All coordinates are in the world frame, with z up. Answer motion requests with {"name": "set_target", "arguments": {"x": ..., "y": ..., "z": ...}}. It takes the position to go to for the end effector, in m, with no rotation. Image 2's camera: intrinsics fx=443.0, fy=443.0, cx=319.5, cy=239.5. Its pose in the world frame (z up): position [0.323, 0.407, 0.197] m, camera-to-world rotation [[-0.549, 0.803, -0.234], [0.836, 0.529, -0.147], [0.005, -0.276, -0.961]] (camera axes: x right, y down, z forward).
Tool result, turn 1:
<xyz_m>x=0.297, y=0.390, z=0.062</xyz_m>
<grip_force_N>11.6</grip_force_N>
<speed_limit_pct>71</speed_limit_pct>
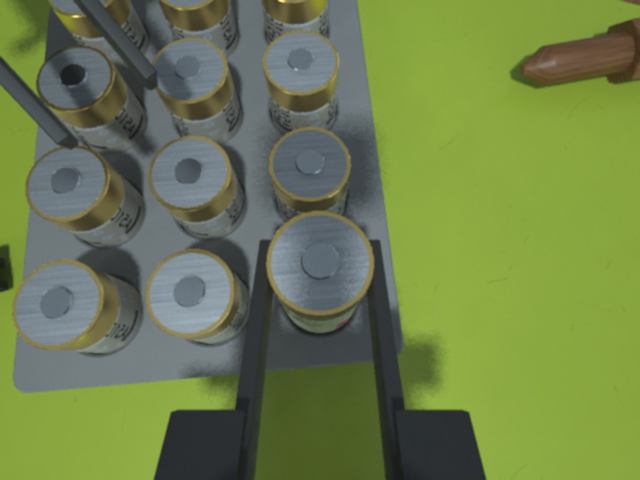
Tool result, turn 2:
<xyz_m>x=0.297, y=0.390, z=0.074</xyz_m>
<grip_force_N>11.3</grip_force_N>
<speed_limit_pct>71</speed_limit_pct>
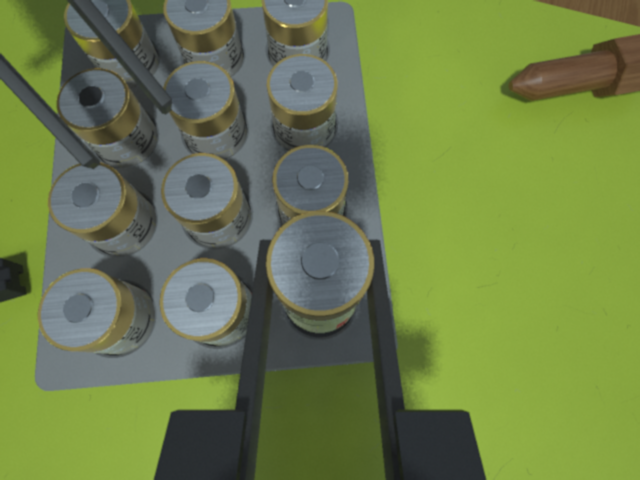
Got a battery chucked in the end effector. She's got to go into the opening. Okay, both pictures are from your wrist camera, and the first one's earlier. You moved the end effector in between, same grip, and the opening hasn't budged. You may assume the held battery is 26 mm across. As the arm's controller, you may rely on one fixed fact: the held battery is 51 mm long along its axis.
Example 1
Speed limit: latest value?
71%
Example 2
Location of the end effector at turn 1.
x=0.297, y=0.390, z=0.062
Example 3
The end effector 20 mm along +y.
{"name": "set_target", "arguments": {"x": 0.297, "y": 0.410, "z": 0.074}}
